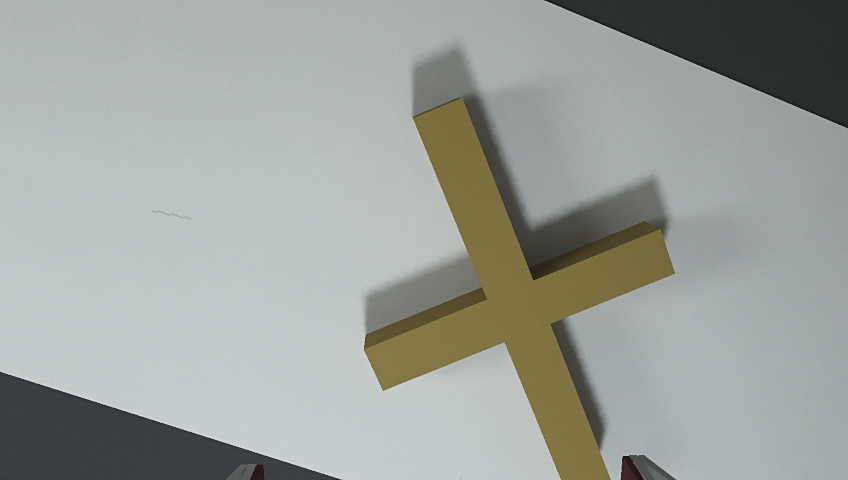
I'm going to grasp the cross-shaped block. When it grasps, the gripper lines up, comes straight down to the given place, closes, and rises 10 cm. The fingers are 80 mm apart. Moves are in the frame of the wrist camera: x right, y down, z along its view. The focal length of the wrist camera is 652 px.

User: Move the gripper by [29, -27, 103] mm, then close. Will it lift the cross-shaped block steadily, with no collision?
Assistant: Yes

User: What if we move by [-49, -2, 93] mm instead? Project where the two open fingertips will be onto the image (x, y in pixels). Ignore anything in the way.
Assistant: [191, 379] and [411, 375]
